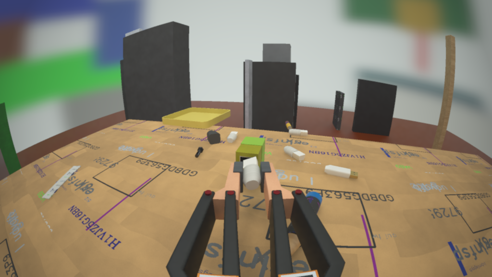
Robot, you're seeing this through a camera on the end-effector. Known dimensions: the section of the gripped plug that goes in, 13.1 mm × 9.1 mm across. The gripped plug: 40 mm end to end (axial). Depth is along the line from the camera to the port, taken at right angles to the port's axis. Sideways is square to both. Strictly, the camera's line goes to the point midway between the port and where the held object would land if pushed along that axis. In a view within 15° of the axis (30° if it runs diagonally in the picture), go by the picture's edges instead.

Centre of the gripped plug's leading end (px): (251, 162)
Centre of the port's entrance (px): (246, 161)
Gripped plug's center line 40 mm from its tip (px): (252, 185)
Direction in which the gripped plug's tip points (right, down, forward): [0.00, -0.35, 0.94]
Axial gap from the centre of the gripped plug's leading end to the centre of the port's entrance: 0.0036 m
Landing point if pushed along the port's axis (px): (251, 160)

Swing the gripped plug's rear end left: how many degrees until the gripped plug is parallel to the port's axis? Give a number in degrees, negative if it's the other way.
13

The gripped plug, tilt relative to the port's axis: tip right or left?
Left

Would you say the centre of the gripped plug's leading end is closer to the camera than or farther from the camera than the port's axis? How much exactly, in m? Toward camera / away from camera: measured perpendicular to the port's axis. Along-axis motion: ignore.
Closer, 0.0038 m

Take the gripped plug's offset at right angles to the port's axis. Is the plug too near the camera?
Yes

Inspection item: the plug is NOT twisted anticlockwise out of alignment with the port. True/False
False

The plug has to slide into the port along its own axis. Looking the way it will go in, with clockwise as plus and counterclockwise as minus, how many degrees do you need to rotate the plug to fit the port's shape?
+19°

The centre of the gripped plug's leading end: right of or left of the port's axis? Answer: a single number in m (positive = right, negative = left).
0.0042

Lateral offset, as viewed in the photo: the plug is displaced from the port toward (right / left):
Right
